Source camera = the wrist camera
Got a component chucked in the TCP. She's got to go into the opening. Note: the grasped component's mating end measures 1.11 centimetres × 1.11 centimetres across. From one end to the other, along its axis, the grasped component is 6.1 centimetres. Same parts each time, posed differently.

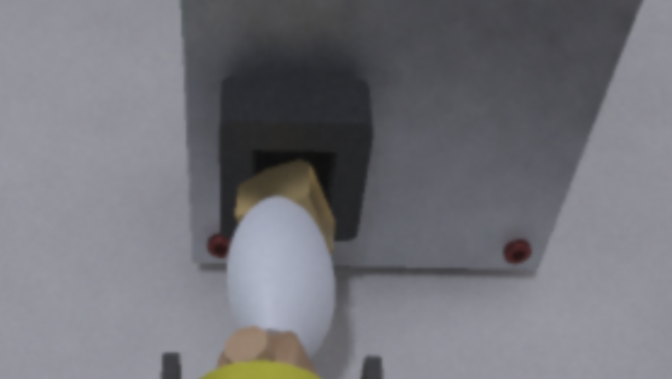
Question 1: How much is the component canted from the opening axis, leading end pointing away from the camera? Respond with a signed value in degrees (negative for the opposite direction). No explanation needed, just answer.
1
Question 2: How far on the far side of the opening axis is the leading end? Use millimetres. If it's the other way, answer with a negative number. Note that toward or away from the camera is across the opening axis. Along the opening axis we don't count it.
-2
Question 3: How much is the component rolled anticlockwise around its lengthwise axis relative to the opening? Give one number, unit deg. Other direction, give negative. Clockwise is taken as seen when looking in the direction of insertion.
24
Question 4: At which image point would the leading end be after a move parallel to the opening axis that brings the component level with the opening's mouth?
(289, 174)
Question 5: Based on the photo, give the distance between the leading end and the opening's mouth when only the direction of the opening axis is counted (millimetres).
1

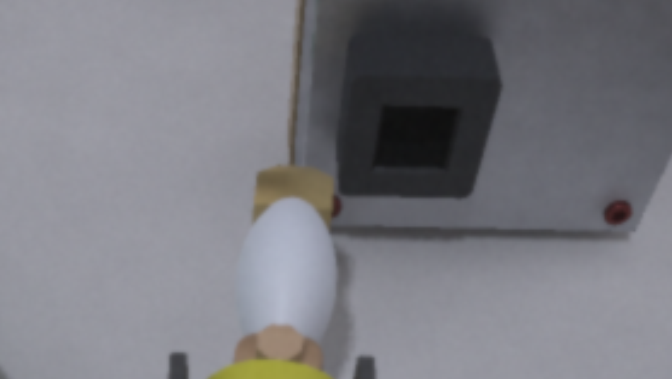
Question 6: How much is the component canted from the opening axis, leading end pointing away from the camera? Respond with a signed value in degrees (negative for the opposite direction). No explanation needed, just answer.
2
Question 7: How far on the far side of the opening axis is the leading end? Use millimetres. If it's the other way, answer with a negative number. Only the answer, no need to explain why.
-3
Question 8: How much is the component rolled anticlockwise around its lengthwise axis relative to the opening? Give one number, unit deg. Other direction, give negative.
0
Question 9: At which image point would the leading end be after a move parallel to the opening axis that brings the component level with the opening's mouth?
(294, 139)
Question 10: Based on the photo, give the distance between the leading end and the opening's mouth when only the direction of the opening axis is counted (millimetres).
10

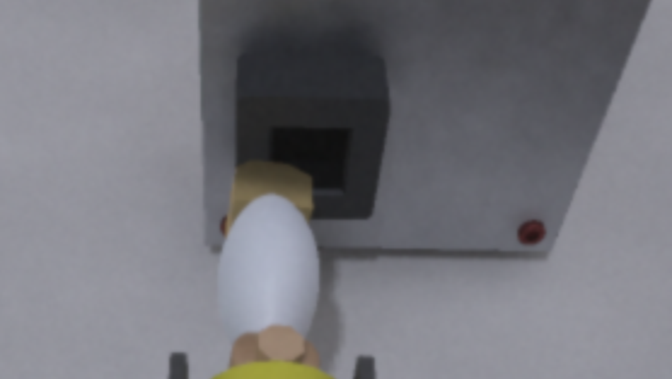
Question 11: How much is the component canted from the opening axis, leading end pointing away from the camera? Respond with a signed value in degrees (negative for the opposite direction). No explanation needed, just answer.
0
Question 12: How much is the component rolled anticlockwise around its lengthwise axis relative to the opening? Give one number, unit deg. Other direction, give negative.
-7
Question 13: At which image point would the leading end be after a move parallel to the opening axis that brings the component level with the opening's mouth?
(267, 162)
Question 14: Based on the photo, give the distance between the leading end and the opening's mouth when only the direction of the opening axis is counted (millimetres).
3

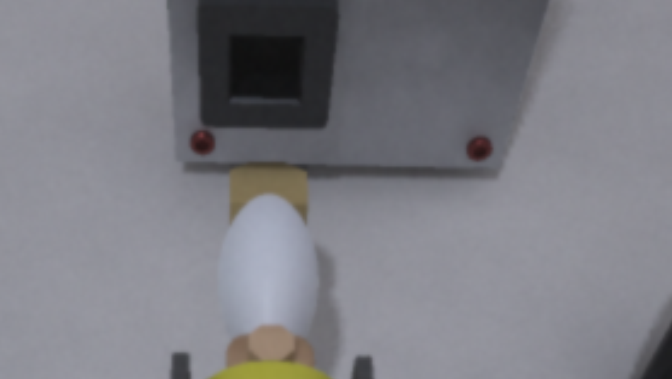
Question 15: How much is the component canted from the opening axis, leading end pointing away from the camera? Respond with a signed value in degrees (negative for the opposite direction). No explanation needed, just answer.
0
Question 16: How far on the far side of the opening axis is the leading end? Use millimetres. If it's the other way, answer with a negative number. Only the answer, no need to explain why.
0
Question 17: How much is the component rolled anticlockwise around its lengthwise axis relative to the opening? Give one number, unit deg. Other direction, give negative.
0
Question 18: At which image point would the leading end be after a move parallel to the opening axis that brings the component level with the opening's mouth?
(266, 70)
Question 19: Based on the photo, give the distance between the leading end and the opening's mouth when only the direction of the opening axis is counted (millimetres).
27

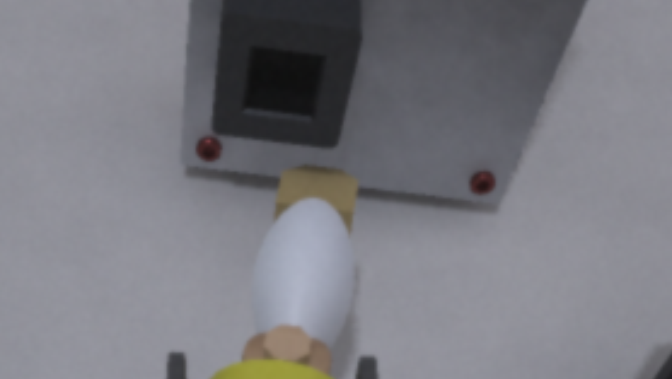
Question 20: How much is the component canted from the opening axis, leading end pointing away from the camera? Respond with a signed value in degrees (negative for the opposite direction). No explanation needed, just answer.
1
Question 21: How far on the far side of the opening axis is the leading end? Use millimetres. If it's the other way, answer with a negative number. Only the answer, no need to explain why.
0
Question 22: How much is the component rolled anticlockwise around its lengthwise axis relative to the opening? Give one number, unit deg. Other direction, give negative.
5
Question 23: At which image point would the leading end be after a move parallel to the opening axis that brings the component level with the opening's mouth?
(322, 85)
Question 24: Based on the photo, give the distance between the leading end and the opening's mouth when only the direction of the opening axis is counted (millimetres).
24

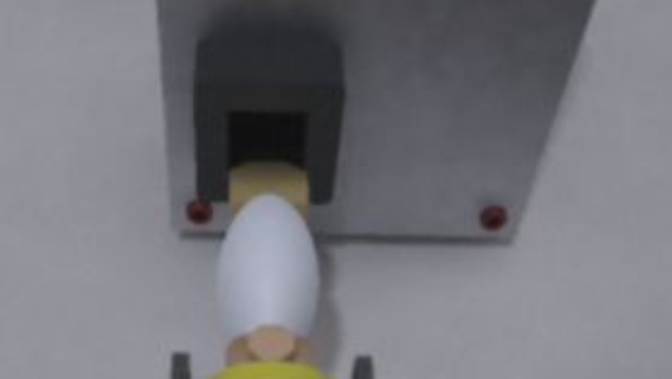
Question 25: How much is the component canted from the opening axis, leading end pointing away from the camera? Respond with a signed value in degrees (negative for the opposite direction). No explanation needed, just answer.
0
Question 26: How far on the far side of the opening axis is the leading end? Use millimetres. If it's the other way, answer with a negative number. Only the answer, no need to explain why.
0
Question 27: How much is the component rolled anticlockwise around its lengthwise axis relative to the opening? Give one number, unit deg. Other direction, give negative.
0
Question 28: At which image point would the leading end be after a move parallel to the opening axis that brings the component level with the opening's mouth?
(266, 146)
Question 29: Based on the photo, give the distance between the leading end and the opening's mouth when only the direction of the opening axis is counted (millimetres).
7

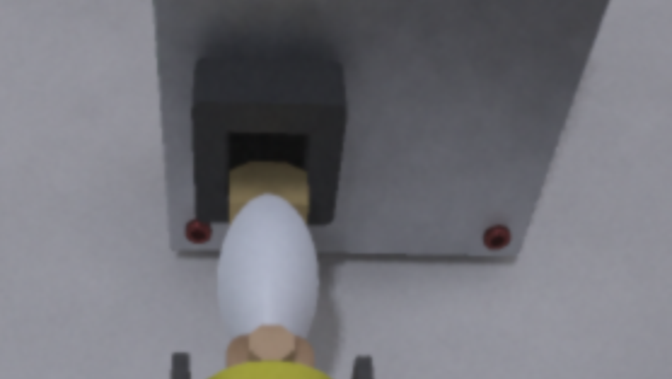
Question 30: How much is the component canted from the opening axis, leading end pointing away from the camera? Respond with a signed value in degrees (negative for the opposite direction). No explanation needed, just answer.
0
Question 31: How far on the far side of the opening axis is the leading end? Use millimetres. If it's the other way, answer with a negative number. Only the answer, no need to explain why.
0
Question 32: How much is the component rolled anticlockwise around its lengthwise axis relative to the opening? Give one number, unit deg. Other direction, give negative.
0
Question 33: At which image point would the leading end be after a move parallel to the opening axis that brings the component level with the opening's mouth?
(267, 167)
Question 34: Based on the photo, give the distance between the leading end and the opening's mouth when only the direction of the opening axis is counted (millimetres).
2

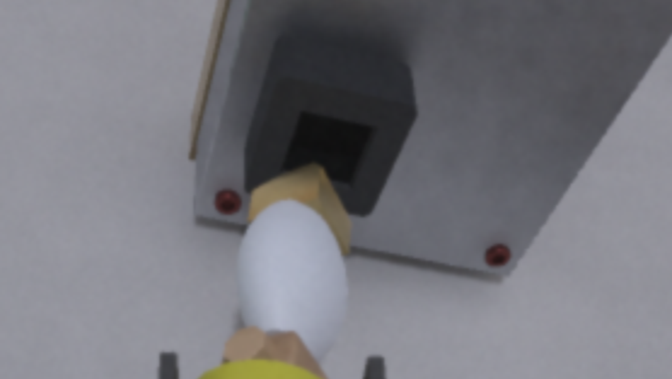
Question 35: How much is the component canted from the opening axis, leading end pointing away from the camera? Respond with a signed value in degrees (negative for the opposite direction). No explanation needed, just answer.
2
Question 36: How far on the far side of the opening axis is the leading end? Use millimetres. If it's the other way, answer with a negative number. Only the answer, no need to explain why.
-2
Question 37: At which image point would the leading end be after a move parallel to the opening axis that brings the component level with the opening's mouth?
(304, 143)
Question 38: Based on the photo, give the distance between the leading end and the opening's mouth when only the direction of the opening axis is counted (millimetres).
9
